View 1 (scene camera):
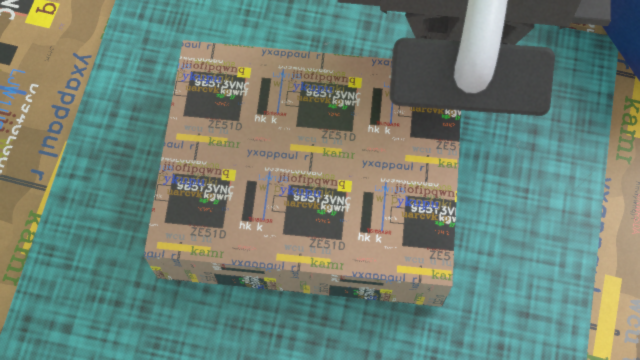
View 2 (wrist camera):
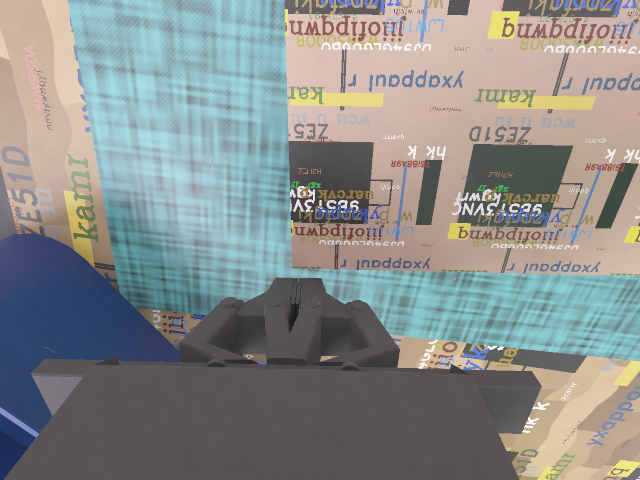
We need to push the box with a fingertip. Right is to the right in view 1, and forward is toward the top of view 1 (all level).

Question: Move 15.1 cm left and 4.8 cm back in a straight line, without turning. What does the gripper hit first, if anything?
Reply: The box
